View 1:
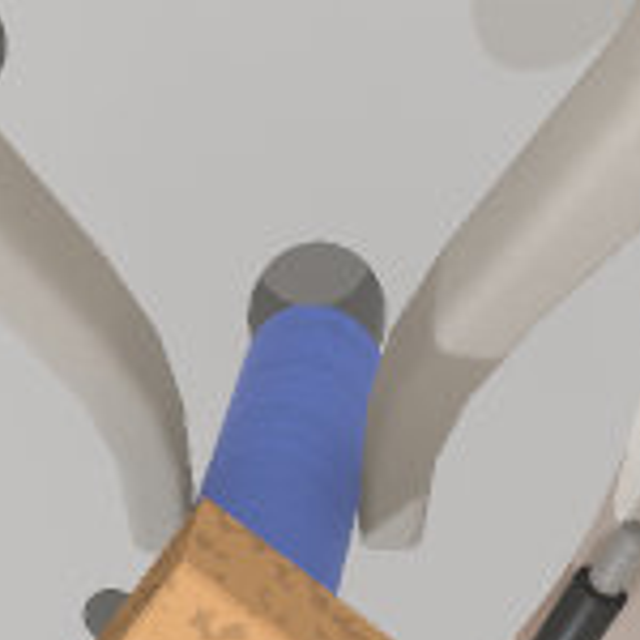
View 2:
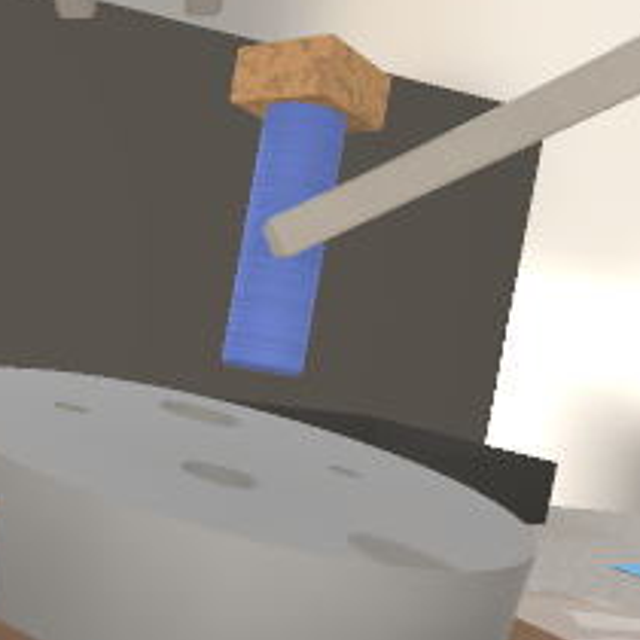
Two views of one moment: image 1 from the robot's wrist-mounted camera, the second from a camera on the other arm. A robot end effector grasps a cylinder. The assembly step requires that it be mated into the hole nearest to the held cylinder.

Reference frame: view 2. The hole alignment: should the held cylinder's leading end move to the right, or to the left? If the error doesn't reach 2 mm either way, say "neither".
left
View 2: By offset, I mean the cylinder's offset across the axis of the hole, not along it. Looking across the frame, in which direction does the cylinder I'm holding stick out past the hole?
To the right.
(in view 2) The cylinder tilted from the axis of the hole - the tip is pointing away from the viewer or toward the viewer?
toward
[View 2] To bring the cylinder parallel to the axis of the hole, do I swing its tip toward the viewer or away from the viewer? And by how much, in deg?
10 degrees away
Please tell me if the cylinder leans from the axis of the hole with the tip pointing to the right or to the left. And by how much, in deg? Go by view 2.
5 degrees right
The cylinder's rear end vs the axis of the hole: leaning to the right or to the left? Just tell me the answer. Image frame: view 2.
left
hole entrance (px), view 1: (317,319)
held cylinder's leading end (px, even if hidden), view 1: (315,376)
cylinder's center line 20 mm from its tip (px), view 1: (287,473)
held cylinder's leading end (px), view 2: (261,369)
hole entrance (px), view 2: (220,474)
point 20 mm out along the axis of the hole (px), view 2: (245,380)
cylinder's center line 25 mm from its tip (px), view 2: (283,245)
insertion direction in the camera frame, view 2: [-0.23, 0.95, 0.22]
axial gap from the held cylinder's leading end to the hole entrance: 22.6 mm
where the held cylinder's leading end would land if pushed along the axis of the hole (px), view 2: (232,477)
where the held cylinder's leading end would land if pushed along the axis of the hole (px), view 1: (311,297)
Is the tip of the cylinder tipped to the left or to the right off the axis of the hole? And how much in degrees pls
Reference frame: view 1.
10 degrees right
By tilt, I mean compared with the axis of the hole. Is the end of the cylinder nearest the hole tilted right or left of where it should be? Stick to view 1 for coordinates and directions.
right
